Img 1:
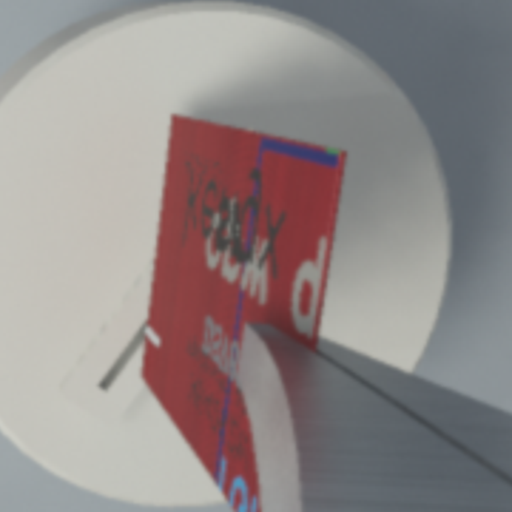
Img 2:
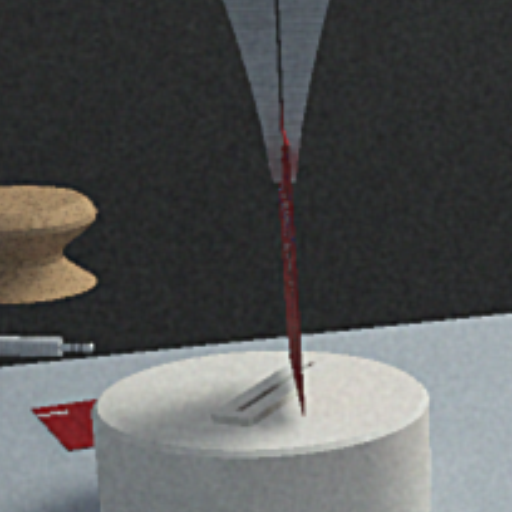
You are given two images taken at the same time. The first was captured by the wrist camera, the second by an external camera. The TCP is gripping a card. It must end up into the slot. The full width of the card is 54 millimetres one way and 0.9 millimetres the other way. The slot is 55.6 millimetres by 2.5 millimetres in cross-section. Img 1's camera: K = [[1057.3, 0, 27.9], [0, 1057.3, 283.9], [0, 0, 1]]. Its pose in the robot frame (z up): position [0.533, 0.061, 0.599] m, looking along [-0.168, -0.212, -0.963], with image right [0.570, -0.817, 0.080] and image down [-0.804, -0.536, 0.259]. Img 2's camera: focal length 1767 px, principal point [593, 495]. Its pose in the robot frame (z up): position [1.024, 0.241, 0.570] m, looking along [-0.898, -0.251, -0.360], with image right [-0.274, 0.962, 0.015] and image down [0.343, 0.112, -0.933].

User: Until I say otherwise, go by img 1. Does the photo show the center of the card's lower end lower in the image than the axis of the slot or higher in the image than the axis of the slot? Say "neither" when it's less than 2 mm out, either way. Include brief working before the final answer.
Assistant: Tip at [157, 248], slot at [180, 282]
Gap along the axis ≈ 1.6 mm
Pushed straight in, it lands at [155, 246]
Its miss has a component of 36.7 px up in the image
Scale that way ≈ 4.74 px/mm
Offset = 36.7 / 4.74 = 7.7 mm
Final answer: higher
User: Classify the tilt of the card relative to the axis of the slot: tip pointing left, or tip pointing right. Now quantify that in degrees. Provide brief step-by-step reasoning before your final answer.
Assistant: Tip at [157, 248]
50 mm back along its center line: [227, 304]
If it were straight, that would be at [220, 320]
The difference has a component of 6.6 px right
At about 6.28 px/mm, that's 6.6 / 6.28 = 1.1 mm
Its back end leans asin(1.1 / 50) = 1° that way, so its tip points left
Final answer: left, 1°
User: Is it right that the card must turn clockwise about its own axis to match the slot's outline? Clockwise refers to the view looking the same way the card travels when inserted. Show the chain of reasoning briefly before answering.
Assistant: Across its tip, its midline runs from [142, 370] to [172, 121]
Matched to the slot, that would run from [84, 351] to [231, 143]
So it's rolled about 29° counterclockwise
Final answer: yes
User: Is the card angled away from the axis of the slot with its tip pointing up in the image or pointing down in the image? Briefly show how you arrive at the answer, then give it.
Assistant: Tip at [157, 248]
50 mm back along its center line: [227, 304]
If it were straight, that would be at [220, 320]
The difference has a component of 15.9 px up in the image
At about 6.14 px/mm, that's 15.9 / 6.14 = 2.6 mm
Its back end leans asin(2.6 / 50) = 3° that way, so its tip points down in the image
Final answer: down
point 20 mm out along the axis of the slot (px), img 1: [203, 310]
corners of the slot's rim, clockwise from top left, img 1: [257, 168], [266, 175], [106, 392], [96, 386]
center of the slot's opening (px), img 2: [277, 385]
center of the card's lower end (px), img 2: [297, 386]
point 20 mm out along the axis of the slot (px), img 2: [274, 327]
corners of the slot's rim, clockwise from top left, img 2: [235, 410], [308, 362], [315, 362], [242, 411]
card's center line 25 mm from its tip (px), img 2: [292, 313]
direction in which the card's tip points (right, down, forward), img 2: [-0.01, 0.91, 0.41]
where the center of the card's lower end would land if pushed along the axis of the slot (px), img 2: [297, 391]
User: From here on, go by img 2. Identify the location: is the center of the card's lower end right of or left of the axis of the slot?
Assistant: right
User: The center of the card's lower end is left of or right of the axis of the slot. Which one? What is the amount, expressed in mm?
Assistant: right, 6.5 mm
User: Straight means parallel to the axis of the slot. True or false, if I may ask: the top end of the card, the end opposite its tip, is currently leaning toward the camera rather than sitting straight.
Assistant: True
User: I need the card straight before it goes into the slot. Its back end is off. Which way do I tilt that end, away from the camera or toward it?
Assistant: Away from the camera.
